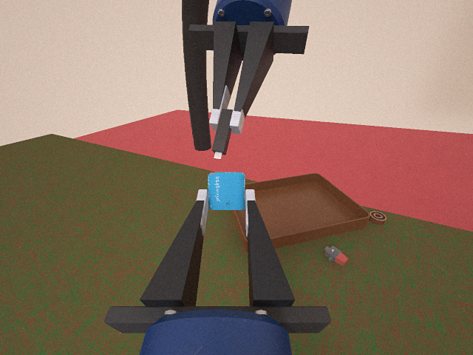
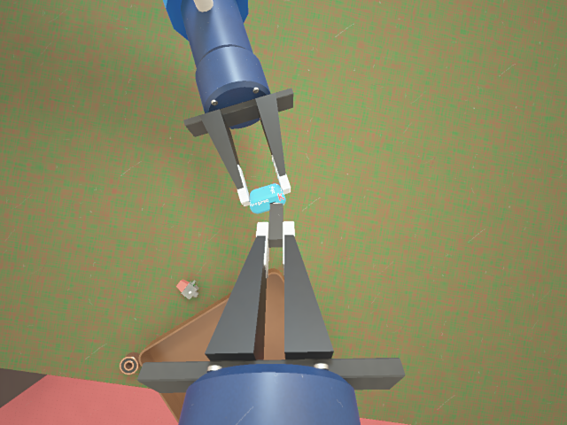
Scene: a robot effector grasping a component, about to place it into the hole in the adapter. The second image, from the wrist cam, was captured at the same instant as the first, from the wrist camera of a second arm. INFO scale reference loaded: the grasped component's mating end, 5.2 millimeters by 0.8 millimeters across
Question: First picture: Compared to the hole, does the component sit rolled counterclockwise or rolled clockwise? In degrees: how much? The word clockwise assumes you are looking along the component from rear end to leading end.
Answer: Unclear from this view: somewhere between 43° clockwise and 7° clockwise. I'd look again from closer, or from another side.
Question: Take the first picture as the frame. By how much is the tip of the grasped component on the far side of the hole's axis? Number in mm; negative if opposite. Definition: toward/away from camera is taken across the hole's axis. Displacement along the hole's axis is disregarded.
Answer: -2.3
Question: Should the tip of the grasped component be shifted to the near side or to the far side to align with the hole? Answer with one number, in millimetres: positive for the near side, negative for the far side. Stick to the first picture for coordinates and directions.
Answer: -2.3
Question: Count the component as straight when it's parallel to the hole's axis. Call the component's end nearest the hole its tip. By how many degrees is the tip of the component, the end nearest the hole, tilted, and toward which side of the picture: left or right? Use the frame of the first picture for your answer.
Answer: 14° to the left
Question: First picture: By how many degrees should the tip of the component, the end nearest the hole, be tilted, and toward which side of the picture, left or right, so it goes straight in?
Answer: 14° to the right
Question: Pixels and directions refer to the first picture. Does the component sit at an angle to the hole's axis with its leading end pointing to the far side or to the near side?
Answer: near side
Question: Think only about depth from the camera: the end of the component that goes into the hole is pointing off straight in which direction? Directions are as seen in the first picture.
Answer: Toward the camera
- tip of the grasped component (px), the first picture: [217, 158]
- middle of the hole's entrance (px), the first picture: [222, 172]
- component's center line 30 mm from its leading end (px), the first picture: [226, 120]
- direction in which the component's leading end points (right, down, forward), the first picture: [-0.21, 0.96, -0.16]
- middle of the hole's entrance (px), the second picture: [272, 202]
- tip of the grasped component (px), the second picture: [276, 203]
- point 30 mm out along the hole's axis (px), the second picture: [276, 218]
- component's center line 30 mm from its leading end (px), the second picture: [275, 234]
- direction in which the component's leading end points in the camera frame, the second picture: [-0.01, -0.68, 0.73]
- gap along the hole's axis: 10.2 mm
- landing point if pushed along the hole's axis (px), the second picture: [275, 198]
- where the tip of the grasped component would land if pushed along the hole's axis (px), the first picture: [217, 172]
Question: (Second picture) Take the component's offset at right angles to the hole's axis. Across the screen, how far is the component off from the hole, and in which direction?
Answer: 3.0 mm to the right
